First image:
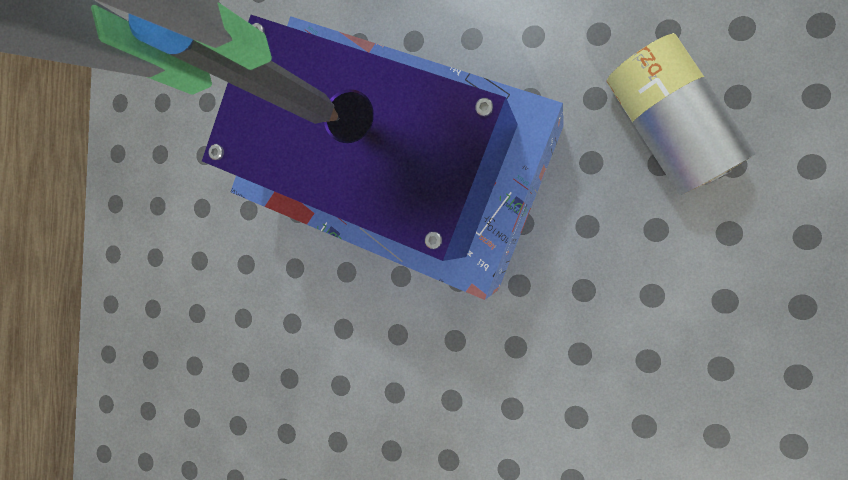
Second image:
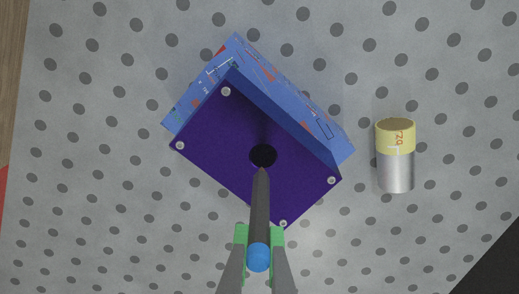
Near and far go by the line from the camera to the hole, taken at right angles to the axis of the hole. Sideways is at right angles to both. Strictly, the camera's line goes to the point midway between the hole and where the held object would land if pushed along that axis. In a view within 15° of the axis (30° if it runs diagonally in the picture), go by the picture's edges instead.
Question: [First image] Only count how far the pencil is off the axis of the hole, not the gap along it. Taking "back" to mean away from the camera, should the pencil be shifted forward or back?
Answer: back

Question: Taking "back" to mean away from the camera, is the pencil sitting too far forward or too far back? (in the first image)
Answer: too far forward

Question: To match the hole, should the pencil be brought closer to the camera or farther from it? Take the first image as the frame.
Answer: Farther

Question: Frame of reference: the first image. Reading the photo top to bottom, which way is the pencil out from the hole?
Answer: Toward the bottom
